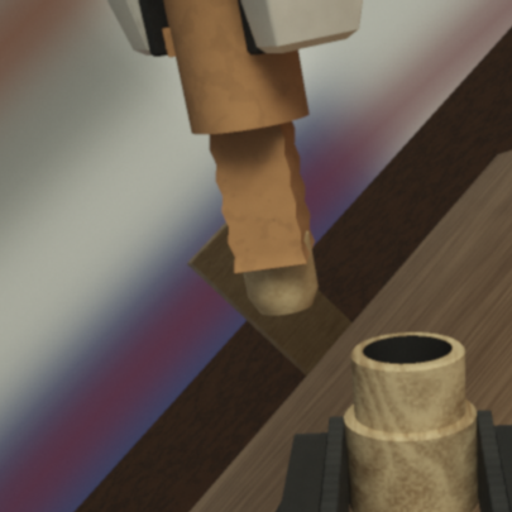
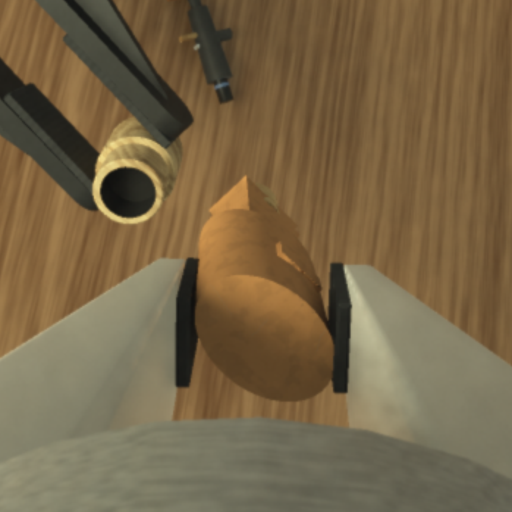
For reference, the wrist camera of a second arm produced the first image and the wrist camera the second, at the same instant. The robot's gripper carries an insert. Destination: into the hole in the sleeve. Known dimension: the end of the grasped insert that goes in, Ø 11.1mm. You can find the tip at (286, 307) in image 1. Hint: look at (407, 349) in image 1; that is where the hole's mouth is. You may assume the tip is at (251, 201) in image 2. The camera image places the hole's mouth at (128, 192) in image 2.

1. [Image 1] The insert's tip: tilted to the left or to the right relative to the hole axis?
Right

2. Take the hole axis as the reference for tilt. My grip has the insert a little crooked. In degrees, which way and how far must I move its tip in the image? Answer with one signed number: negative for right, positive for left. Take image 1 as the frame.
6°

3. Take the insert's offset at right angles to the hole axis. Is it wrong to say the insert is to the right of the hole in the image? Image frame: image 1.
Yes

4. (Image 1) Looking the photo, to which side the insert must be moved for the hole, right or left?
Right

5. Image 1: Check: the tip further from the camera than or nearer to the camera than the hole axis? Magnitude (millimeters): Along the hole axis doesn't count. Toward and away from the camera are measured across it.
Further, 21.4 mm

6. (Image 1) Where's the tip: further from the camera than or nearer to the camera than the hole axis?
Further
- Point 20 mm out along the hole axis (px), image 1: (401, 206)
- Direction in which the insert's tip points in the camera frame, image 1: [0.13, 0.93, 0.33]
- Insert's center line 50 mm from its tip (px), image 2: (264, 329)
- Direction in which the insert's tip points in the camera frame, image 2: [-0.04, -0.23, 0.97]
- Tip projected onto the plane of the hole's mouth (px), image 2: (252, 199)
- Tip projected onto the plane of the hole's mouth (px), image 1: (286, 313)

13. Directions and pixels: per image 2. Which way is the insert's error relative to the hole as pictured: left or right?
Right

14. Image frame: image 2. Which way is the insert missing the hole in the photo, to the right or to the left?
It's missing it to the right.

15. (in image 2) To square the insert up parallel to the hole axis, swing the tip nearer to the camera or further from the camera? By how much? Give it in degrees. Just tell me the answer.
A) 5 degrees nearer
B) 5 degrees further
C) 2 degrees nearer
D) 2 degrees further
A

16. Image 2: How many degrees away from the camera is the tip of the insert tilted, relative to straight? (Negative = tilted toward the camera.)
5°
